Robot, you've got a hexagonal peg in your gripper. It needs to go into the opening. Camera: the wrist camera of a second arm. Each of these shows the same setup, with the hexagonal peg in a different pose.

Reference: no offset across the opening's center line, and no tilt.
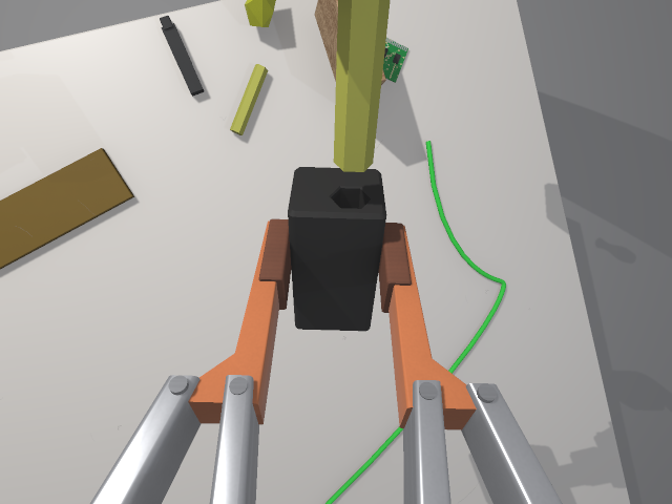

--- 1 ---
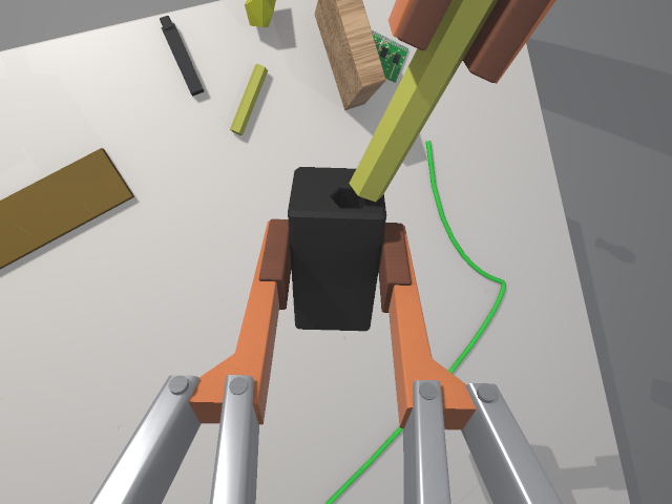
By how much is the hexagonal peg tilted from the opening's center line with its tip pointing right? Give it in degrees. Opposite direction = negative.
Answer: -20
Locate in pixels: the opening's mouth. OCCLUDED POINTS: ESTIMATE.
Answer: [350, 196]
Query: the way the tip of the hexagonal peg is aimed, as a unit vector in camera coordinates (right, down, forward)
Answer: [-0.37, 0.67, 0.64]

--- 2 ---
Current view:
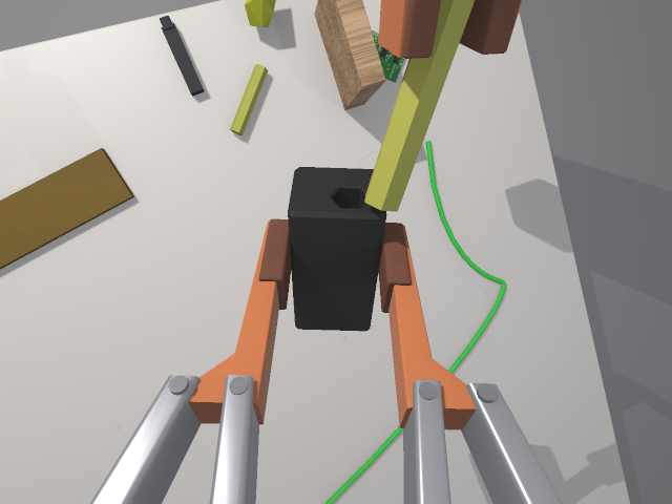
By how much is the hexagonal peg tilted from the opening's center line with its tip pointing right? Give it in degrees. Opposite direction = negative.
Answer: -12
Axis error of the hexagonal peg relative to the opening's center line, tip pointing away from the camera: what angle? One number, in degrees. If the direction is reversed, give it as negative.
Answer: -16
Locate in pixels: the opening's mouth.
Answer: [350, 196]
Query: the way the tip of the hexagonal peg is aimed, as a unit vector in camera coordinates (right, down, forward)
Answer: [-0.26, 0.85, 0.46]

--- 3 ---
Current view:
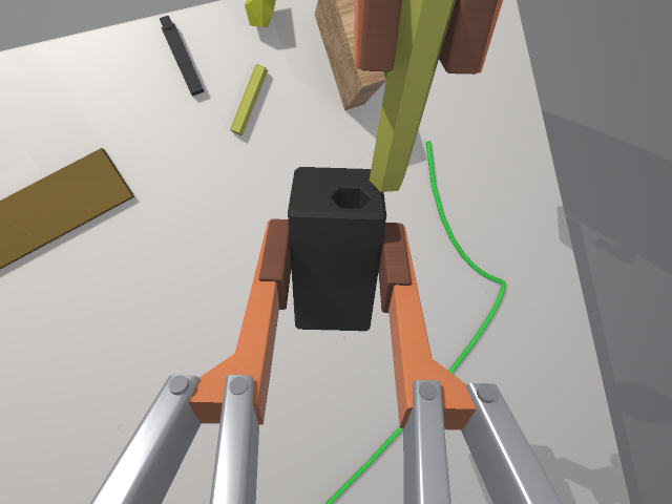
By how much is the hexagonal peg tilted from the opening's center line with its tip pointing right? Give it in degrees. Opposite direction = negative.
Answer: -2
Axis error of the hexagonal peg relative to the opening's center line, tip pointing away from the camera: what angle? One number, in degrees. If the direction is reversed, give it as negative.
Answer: 19
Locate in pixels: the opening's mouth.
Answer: [350, 196]
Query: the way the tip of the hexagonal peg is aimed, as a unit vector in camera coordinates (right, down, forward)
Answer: [-0.03, 0.47, 0.88]

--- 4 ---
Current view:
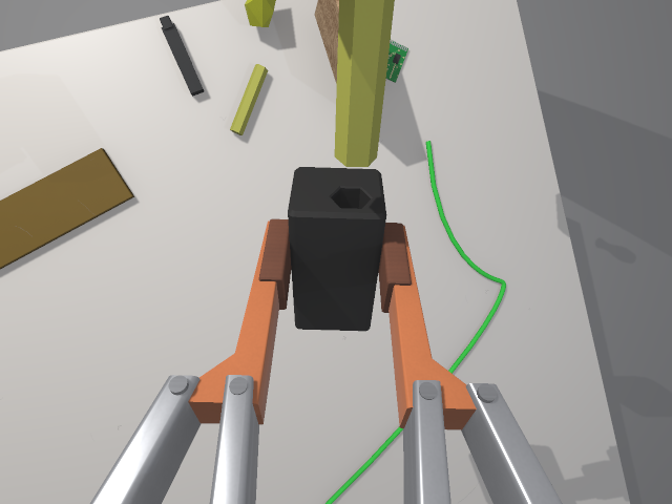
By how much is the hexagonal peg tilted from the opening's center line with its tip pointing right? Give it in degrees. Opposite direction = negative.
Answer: 0
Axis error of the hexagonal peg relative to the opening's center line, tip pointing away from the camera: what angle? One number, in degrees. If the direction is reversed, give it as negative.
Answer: 0
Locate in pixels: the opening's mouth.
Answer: [350, 196]
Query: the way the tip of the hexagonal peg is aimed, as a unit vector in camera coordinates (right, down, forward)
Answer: [-0.03, 0.73, 0.68]

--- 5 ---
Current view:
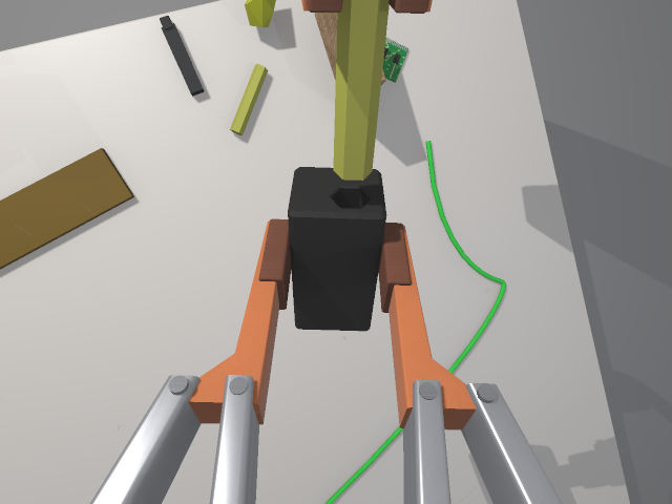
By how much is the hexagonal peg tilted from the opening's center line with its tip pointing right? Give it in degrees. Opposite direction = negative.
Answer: 0
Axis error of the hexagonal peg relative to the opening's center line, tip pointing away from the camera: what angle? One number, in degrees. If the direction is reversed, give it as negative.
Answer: 0
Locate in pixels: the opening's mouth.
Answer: [350, 196]
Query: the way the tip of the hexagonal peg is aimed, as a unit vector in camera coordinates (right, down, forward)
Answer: [-0.03, 0.73, 0.68]

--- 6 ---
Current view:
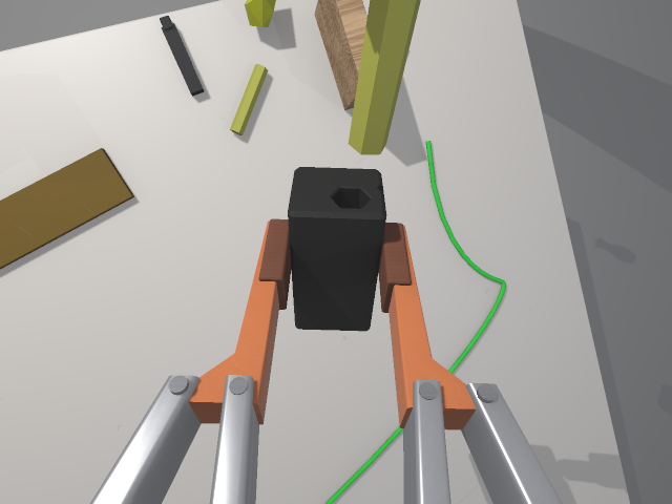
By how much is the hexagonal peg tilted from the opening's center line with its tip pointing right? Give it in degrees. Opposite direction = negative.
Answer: -5
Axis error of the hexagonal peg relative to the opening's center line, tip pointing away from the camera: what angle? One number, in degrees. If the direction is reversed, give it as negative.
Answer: 8
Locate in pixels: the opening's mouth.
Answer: [350, 196]
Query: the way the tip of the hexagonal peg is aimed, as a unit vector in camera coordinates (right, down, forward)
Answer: [-0.10, 0.62, 0.78]

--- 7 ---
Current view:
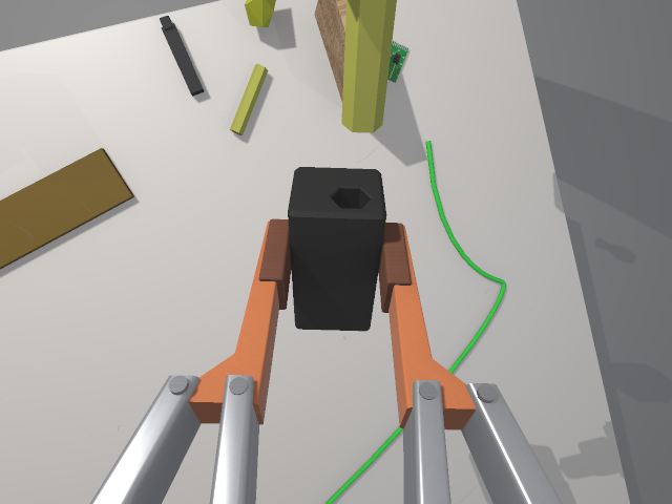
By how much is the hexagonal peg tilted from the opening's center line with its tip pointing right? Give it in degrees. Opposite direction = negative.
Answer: 0
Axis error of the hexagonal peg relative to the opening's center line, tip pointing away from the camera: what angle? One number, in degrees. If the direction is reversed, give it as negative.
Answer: 0
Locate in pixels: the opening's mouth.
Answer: [350, 196]
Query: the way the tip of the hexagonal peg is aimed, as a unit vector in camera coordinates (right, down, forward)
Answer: [-0.03, 0.73, 0.68]
